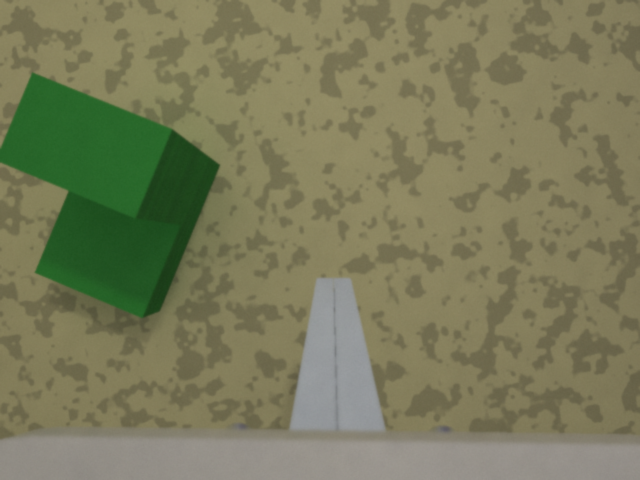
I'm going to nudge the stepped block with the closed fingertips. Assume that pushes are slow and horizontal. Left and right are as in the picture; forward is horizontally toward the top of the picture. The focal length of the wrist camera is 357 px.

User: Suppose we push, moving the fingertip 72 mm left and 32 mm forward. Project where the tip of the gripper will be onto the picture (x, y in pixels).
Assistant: (138, 194)

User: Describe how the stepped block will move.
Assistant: It slides along with almost no turn.

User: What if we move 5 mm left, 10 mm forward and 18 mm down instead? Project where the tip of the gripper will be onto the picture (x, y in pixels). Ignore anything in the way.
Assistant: (320, 254)

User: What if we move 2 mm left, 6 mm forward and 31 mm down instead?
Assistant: (327, 262)

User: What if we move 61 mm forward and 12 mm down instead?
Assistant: (334, 126)

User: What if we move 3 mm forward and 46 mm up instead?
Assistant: (336, 288)

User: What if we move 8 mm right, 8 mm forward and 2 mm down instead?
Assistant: (354, 259)

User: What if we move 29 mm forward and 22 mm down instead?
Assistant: (332, 209)

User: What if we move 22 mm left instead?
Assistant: (272, 282)
